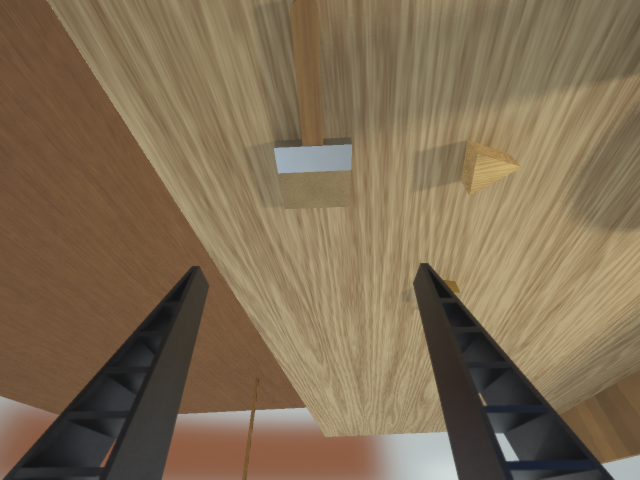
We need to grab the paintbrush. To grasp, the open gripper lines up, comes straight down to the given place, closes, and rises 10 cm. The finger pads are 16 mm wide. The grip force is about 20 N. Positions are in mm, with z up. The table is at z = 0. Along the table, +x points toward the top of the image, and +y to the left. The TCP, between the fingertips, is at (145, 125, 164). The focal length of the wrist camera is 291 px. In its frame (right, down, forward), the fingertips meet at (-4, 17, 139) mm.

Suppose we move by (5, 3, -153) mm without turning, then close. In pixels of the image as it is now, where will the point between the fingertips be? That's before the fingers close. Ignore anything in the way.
(308, 122)

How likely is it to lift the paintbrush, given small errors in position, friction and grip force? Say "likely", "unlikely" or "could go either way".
could go either way

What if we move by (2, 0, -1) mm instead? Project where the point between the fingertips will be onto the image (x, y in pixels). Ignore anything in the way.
(310, 270)

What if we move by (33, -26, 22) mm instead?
(384, 267)

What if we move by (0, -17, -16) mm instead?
(343, 249)

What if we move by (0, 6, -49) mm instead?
(301, 208)

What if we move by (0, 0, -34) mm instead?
(311, 226)

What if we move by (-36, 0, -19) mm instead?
(312, 285)

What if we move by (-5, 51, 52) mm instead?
(168, 398)

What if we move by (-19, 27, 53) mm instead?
(243, 410)
